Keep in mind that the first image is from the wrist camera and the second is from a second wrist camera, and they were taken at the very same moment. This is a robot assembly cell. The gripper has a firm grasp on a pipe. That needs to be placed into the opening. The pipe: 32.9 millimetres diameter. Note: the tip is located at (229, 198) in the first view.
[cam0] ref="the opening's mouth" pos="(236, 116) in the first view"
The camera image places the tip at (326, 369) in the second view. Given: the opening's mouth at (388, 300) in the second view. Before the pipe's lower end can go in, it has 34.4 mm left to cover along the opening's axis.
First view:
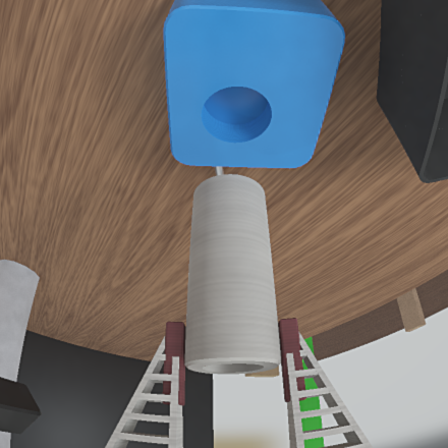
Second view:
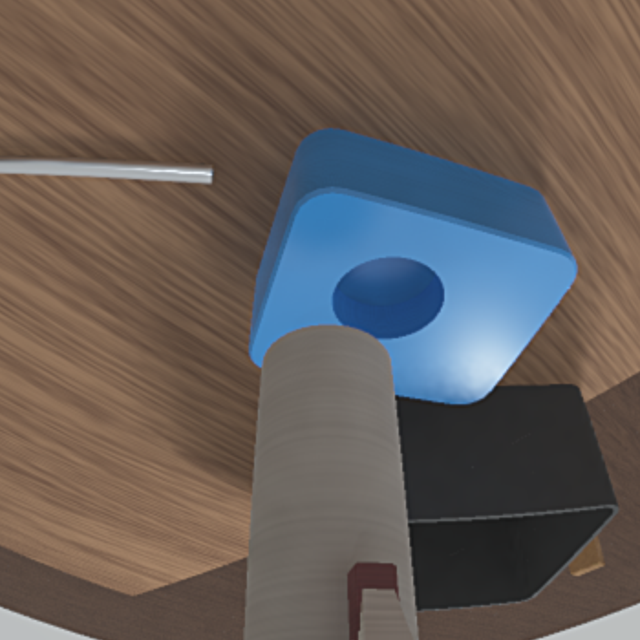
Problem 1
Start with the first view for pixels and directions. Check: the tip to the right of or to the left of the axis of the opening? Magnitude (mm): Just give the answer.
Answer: 4.8 mm left
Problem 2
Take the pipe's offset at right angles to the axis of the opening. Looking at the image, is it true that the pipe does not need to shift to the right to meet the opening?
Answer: No
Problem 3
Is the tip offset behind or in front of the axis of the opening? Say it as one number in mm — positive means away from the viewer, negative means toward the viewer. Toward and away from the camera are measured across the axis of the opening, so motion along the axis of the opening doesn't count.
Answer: 20.8
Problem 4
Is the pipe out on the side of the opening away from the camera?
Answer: Yes
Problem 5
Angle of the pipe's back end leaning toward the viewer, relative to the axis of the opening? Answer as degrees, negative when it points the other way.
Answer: 0
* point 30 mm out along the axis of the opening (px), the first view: (238, 159)
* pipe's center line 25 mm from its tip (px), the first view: (230, 245)
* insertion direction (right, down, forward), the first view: [-0.03, -0.68, 0.73]
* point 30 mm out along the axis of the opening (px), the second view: (397, 377)
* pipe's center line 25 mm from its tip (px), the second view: (327, 453)
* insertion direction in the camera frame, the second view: [-0.04, -0.67, 0.74]
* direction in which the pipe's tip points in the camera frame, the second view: [-0.03, -0.67, 0.74]
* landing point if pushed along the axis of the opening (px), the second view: (325, 279)
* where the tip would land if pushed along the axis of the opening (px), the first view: (228, 147)
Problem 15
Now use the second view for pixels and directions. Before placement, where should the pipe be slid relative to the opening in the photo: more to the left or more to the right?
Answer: It should be slid more to the right.
